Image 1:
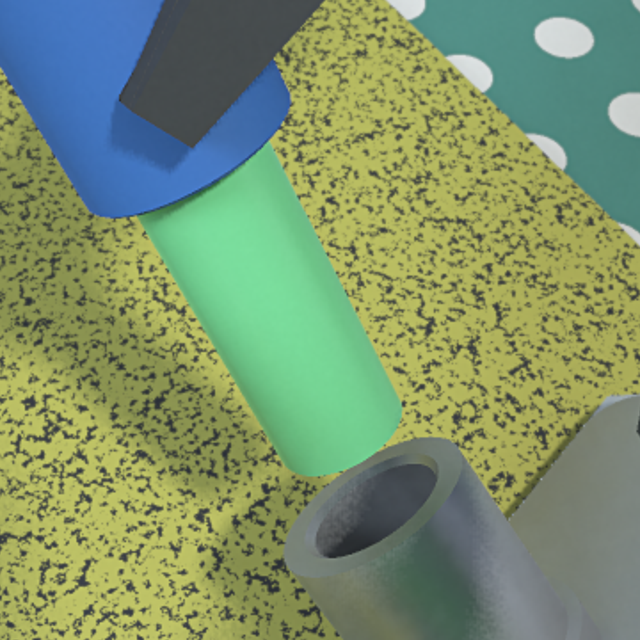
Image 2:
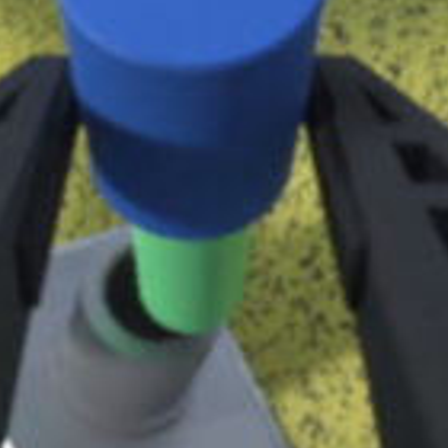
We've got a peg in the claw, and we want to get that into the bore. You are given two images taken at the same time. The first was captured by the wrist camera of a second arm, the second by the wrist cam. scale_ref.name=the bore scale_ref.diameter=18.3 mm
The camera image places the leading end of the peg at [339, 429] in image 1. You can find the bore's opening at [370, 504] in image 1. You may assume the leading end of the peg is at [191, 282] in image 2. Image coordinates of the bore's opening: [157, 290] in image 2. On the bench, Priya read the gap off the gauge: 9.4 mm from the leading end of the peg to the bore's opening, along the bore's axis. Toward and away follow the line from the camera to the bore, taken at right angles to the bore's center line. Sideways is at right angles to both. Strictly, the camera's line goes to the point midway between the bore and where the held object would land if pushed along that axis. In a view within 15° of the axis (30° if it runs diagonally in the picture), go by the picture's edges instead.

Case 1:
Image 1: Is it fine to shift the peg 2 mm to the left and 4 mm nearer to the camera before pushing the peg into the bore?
No. Tilt the peg's rear end 5° to the left and 13° further from the camera, pivoting on its tip. Then make that move, and slide it straight in.
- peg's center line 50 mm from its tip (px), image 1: [159, 100]
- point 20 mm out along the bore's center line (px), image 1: [285, 386]
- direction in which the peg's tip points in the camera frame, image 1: [0.46, 0.73, 0.51]
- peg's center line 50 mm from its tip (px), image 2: [191, 120]
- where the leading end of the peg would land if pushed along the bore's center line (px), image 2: [180, 306]
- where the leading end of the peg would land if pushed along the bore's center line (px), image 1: [377, 482]
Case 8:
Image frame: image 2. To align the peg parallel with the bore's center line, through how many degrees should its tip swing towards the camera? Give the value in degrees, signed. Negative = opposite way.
9
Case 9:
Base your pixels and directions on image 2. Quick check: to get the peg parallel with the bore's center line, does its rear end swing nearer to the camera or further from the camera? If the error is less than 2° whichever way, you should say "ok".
further
